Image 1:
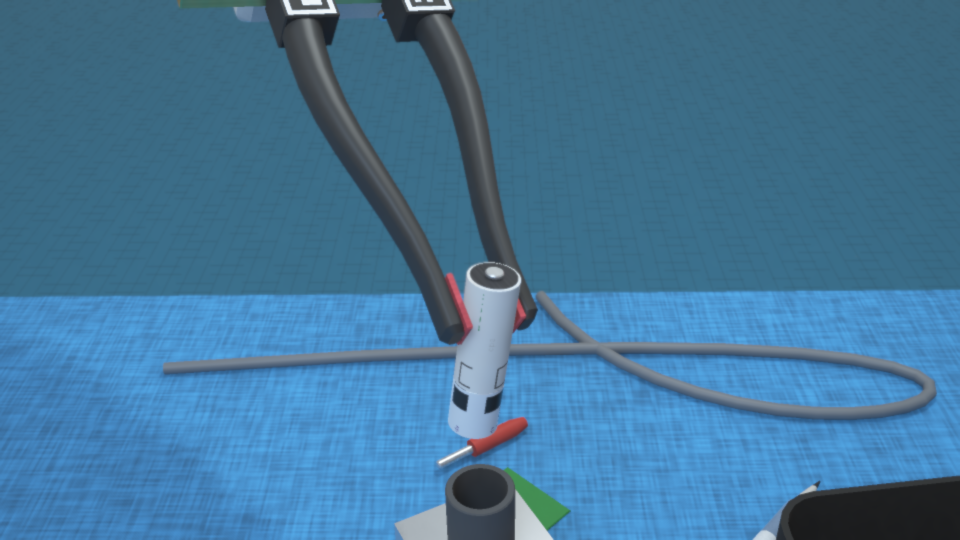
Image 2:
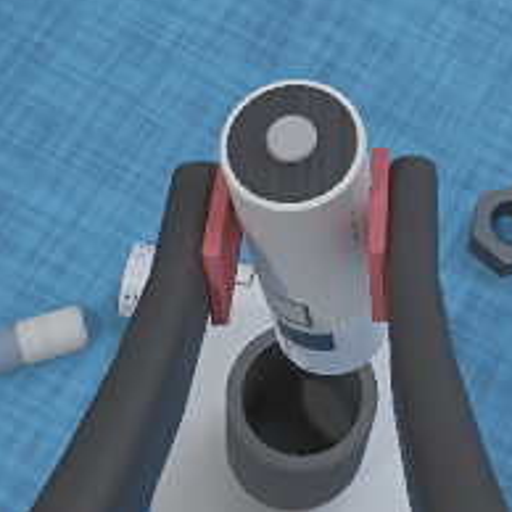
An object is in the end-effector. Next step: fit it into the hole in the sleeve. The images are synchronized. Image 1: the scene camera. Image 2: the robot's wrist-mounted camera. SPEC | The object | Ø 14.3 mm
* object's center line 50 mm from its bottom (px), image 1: (494, 275)
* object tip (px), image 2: (332, 320)
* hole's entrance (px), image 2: (302, 394)

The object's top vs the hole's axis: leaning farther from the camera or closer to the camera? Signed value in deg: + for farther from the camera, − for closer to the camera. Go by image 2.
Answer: 0.6

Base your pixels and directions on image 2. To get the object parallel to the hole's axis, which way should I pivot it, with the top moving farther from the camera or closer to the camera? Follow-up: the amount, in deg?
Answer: closer, 0.6°
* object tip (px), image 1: (472, 423)
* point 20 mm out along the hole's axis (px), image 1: (479, 439)
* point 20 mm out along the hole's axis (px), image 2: (308, 351)
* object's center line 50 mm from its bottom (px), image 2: (292, 142)

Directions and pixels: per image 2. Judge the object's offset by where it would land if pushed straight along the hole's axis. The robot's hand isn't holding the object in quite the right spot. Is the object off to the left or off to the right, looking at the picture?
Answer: It's off to the right.

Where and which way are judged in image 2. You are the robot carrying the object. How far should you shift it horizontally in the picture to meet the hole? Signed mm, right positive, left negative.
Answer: -2.4 mm
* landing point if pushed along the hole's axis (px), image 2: (321, 385)
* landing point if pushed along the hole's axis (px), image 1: (474, 494)

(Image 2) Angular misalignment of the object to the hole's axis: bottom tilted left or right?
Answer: right

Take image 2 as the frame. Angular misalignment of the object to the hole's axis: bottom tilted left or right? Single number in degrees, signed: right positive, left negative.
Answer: 7.9

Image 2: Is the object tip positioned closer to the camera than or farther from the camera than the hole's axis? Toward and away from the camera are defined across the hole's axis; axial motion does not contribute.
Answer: farther
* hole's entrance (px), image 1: (480, 488)
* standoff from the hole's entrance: 0.0287 m

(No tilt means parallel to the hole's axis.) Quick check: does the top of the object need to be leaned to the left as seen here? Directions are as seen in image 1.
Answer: Yes.

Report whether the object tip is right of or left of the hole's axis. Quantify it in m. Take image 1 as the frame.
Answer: left, 0.0018 m

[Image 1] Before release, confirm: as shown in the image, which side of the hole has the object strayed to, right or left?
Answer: Left

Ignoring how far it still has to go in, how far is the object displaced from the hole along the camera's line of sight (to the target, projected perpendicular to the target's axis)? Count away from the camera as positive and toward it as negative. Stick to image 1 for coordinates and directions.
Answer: -2.4 mm

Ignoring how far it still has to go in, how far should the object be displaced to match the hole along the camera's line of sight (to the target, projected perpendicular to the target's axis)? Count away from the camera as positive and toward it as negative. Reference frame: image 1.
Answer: +2.4 mm
